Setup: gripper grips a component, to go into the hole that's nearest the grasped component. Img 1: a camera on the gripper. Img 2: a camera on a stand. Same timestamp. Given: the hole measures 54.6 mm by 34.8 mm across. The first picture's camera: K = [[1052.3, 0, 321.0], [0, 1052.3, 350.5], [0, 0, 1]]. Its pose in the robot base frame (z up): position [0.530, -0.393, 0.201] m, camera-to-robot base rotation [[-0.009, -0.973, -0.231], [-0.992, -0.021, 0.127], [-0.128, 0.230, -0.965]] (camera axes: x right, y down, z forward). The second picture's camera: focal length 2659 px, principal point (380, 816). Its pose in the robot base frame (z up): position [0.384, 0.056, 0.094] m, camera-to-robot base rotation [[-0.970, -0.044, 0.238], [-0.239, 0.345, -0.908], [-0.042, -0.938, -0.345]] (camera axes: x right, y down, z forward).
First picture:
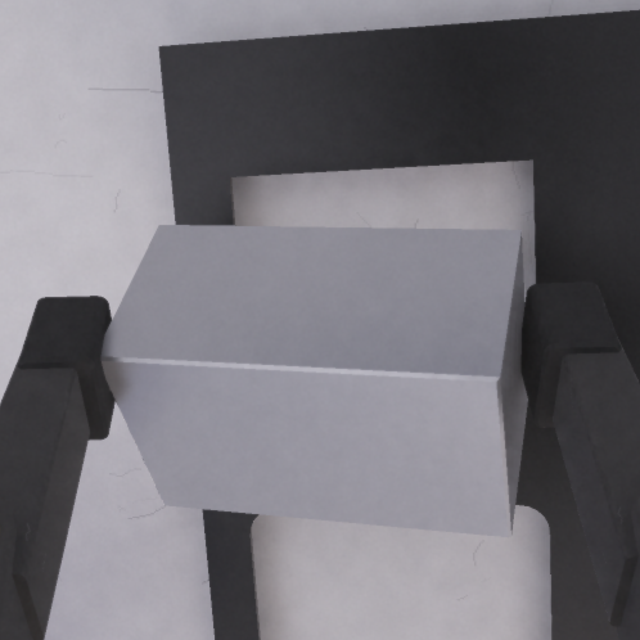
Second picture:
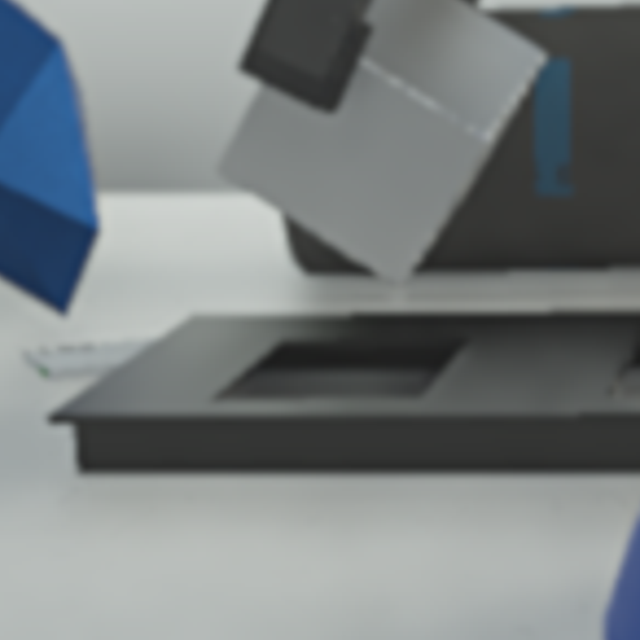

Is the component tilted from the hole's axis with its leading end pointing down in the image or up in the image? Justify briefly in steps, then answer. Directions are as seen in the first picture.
Leading end at (349, 309)
20 mm back along its center line: (321, 408)
If it were straight, that would be at (334, 338)
The difference has a component of 76.7 px down in the image
At about 6.92 px/mm, that's 76.7 / 6.92 = 11.1 mm
Its rear end leans asin(11.1 / 20) = 34° that way, so its leading end points up in the image
=> up

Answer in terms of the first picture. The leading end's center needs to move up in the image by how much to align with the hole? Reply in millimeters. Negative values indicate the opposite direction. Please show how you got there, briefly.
Leading end at (349, 309), hole at (383, 265)
Gap along the axis ≈ 31.2 mm
Pushed straight in, it lands at (367, 277)
Its miss has a component of 12.3 px down in the image
Scale that way ≈ 5.4 px/mm
Offset = 12.3 / 5.4 = 2.3 mm
=> 2.3

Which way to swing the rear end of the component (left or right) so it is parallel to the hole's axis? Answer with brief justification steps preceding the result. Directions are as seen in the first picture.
Leading end at (349, 309)
20 mm back along its center line: (321, 408)
If it were straight, that would be at (334, 338)
The difference has a component of 16.2 px left
At about 7.11 px/mm, that's 16.2 / 7.11 = 2.3 mm
Its rear end leans asin(2.3 / 20) = 7° that way, so its leading end points right
=> right
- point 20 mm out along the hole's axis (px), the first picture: (374, 283)
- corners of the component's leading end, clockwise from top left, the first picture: (163, 225), (518, 230), (526, 390), (215, 373)
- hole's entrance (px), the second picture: (346, 367)
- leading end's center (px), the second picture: (346, 182)
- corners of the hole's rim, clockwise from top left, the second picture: (208, 400), (282, 339), (472, 337), (420, 399)
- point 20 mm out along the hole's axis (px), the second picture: (341, 248)
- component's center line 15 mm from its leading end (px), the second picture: (390, 105)
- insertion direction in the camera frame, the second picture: [0.04, 0.94, 0.35]
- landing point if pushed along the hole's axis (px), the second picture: (355, 370)

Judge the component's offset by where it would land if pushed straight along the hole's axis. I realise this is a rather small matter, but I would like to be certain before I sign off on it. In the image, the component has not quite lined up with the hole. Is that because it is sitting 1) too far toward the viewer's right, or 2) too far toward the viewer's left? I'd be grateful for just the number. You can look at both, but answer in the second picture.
1
